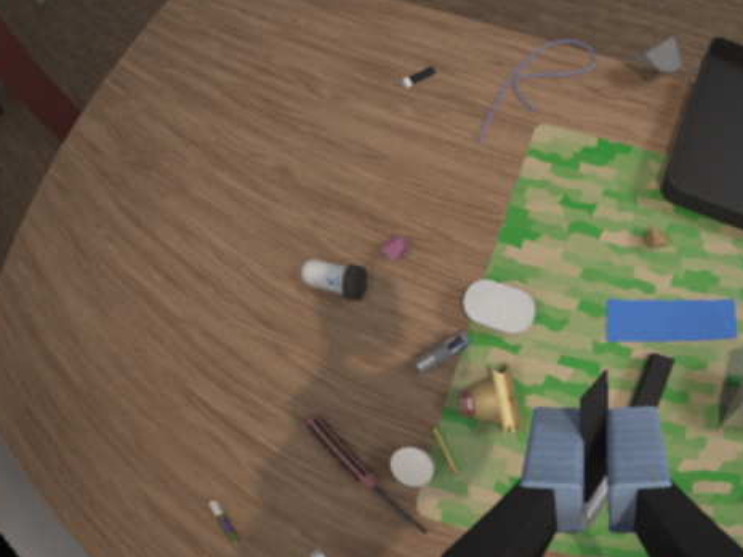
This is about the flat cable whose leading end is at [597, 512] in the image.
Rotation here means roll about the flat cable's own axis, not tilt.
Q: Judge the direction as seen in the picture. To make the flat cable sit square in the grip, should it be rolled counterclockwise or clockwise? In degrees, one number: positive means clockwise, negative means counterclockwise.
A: -23
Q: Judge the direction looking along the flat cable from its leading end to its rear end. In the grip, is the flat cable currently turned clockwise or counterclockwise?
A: Counterclockwise
